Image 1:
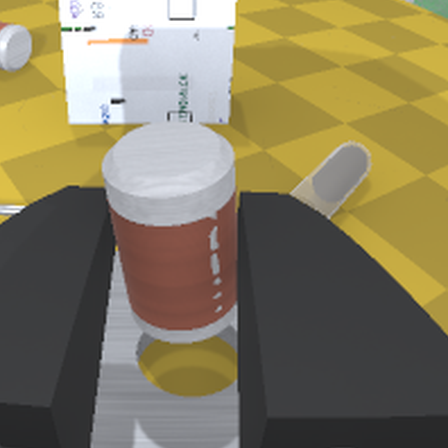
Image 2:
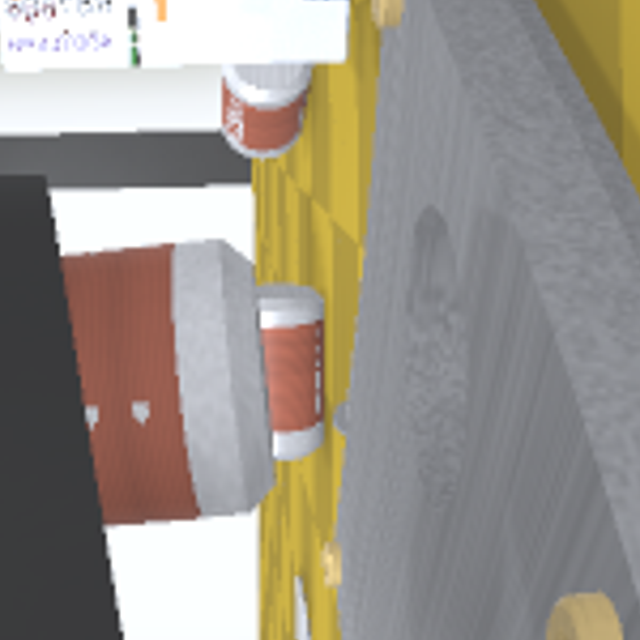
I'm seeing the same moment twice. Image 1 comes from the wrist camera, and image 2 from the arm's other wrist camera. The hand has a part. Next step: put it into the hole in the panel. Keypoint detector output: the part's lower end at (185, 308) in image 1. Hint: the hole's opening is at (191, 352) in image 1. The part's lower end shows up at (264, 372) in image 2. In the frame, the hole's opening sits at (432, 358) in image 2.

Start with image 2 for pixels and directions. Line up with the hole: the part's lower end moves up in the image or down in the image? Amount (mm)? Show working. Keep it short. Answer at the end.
Leading end at (264, 372), hole at (432, 358)
Gap along the axis ≈ 12.3 mm
Pushed straight in, it lands at (428, 366)
Its miss has a component of 7.9 px down in the image
Scale that way ≈ 13.47 px/mm
Offset = 7.9 / 13.47 = 0.6 mm
Final answer: 0.6 mm up
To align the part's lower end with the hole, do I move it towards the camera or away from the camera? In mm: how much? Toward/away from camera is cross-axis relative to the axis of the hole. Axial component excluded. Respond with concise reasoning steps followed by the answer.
Image 2: leading end at (264, 372), hole at (432, 358)
Image 1: leading end at (185, 308), hole at (191, 352)
Let g be the gap along the axis, d the offset away from image 2's camera, and s the offset downward in image 2
s ≈ 0.6 mm
In image 2 it looks 12.4 mm out along the axis: 0.98 g + 0.2 d = 12.4
In image 1 it looks -1.5 mm across the axis (right is positive): -0.76 d - 0.65 s = -1.5
Solving: g = 12.4 mm, d = 1.5 mm
Final answer: 1.5 mm towards
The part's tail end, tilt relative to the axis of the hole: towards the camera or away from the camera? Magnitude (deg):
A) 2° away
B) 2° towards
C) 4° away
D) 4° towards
C
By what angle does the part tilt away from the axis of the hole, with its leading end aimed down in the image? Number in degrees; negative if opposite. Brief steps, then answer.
Leading end at (264, 372)
10 mm back along its center line: (130, 386)
If it were straight, that would be at (128, 375)
The difference has a component of 10.8 px down in the image
At about 13.43 px/mm, that's 10.8 / 13.43 = 0.8 mm
Its tail end leans asin(0.8 / 10) = 5° that way, so its leading end points up in the image
Final answer: -5
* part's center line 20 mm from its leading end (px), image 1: (176, 226)
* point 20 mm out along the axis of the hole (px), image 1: (195, 281)
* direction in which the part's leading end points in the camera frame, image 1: [0.11, 0.76, 0.64]
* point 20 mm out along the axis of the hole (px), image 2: (158, 367)
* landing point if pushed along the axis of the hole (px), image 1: (184, 349)
